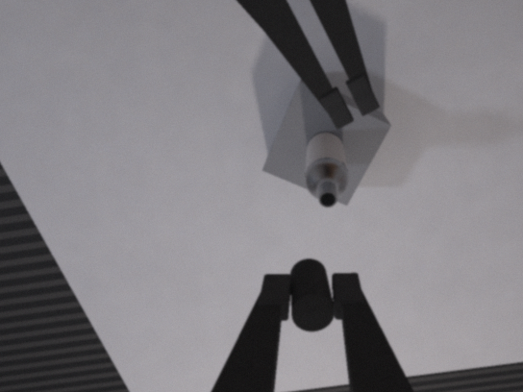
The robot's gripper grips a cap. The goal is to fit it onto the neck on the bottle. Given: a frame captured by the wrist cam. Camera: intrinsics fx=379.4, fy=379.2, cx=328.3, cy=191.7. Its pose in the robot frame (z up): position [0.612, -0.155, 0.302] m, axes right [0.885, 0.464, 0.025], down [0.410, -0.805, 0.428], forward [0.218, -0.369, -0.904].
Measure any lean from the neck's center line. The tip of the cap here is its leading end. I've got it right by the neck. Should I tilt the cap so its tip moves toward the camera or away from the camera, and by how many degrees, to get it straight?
Tip toward the camera, 8°
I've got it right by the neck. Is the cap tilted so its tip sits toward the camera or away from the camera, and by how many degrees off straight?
Tip away from the camera, 8°
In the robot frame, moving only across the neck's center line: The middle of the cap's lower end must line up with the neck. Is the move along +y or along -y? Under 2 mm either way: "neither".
+y
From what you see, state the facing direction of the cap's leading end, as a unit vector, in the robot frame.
[-0.02, -0.16, -0.99]
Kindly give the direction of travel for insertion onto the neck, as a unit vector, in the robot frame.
[0.00, 0.00, -1.00]
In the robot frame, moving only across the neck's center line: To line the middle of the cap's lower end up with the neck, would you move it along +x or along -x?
+x
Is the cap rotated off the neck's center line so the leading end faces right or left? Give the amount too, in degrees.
5 deg left
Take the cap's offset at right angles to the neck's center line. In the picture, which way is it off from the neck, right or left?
left
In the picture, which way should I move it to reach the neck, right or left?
right
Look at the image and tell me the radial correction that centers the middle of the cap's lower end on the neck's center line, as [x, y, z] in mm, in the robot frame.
[7.3, 5.6, 0.0]
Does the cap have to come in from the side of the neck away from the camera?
Yes
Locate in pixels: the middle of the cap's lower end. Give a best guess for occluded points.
(308,274)
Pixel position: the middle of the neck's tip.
(327,199)
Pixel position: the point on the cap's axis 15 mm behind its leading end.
(311,296)
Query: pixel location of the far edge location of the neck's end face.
(327,207)
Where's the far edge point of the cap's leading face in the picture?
(308,290)
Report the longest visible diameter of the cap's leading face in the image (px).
37
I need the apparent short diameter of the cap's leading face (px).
32
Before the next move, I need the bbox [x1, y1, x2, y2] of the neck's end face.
[318, 191, 337, 207]
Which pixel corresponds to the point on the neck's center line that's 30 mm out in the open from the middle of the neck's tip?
(329,228)
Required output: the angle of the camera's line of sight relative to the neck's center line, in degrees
26
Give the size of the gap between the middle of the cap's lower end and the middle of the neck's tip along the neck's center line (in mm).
62.2
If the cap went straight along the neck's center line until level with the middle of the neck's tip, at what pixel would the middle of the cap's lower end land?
(311,202)
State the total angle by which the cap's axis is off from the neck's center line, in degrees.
9
